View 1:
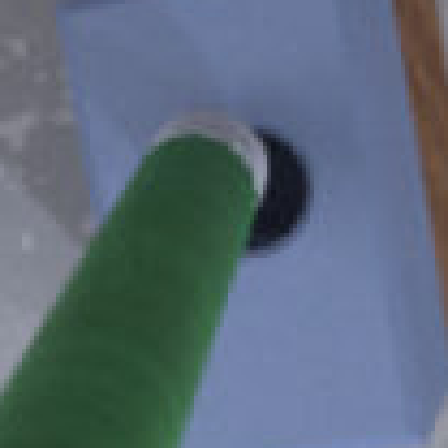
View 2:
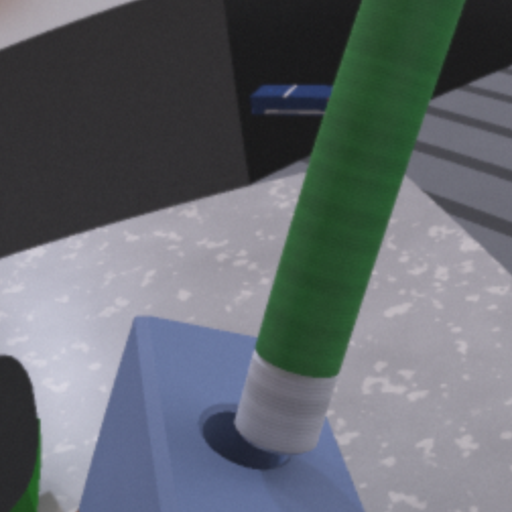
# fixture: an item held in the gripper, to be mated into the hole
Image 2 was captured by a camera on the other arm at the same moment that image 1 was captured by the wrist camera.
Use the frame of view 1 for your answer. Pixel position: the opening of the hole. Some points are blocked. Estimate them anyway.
(244, 189)
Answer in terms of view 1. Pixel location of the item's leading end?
(208, 164)
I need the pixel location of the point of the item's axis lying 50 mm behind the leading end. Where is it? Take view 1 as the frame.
(144, 303)
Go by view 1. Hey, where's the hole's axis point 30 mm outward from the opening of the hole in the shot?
(190, 209)
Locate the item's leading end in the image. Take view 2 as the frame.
(274, 437)
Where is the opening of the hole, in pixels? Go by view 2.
(246, 435)
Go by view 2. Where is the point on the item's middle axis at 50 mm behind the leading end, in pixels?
(372, 120)
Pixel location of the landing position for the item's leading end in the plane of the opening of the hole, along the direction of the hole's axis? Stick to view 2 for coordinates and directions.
(267, 452)
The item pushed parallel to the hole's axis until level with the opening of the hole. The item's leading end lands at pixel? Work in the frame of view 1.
(214, 163)
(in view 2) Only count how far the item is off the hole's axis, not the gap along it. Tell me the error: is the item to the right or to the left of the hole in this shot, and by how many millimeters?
To the right, 4 millimeters
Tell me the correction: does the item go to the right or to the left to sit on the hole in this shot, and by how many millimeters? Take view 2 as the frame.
To the left, 4 millimeters
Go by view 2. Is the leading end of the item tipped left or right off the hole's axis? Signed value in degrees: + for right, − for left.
8
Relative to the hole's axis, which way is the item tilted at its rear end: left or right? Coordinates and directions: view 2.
Left
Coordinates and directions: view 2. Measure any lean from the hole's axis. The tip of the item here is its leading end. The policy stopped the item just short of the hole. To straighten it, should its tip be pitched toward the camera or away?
Its tip should be pitched away from the camera.
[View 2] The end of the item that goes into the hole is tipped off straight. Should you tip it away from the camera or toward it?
away
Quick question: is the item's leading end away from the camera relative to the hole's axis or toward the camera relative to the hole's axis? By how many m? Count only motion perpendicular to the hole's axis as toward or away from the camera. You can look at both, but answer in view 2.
Toward, 0.002 m
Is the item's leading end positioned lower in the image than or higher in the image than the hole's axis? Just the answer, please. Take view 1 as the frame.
Higher
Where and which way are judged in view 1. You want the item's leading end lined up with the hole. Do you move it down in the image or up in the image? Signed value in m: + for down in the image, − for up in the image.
0.003
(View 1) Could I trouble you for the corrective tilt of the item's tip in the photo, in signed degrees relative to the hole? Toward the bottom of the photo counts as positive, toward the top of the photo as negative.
+11°
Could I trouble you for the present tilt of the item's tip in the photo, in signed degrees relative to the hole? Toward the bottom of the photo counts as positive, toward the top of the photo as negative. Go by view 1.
-11°
